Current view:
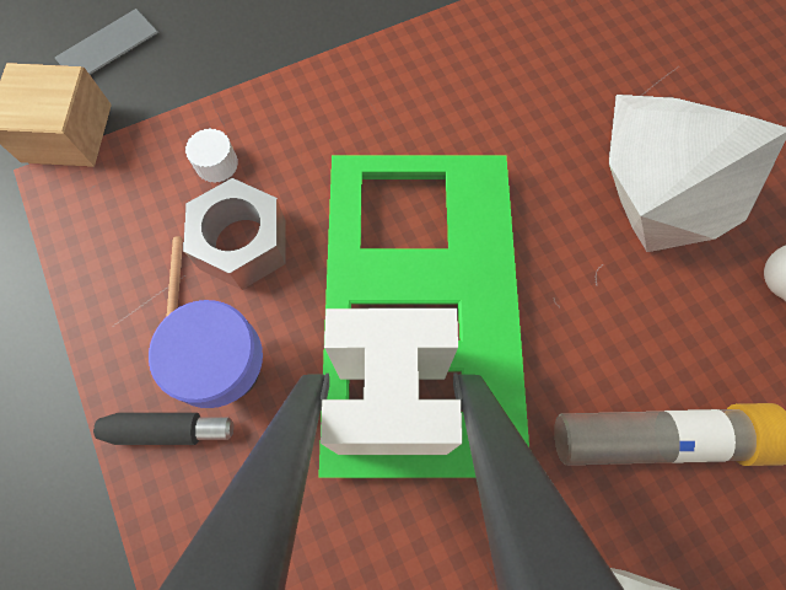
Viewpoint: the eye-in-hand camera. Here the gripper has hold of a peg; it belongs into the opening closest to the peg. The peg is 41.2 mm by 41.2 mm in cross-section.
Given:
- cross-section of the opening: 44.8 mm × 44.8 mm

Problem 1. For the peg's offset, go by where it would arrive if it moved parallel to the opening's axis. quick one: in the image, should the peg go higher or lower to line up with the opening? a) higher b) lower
a
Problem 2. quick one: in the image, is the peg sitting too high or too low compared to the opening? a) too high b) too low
b
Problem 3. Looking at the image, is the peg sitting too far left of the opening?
Yes
